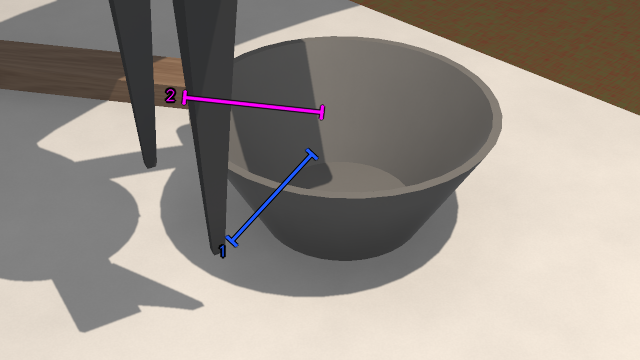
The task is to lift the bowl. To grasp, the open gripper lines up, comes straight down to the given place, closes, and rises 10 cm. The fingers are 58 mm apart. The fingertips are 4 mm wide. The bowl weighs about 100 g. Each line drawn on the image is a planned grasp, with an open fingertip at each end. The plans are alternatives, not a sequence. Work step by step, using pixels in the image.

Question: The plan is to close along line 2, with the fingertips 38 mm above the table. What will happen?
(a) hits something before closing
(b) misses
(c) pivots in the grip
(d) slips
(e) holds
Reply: Open fingertips: [184, 97] and [321, 112]
Way in: clear.
The fingers overlap it by 12 mm from their tips.
Width at the pads: 11 mm
Once gripped, the pads press on it about 20° from head-on.
Weight: about 100 g
Center of mass: [343, 165], 55 mm horizontally from the middle of where it's gripped
That's more twist than the pads can resist.
Answer: c

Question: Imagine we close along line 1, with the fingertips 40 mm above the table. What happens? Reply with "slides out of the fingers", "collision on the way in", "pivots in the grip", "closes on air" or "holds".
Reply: Open fingertips: [231, 241] and [311, 154]
Way in: clear.
The fingers overlap it by 10 mm from their tips.
Width at the pads: 8 mm
Once gripped, the pads press on it about 15° from head-on.
Weight: about 100 g
Center of mass: [343, 165], 55 mm horizontally from the middle of where it's gripped
That's more twist than the pads can resist.
Answer: pivots in the grip
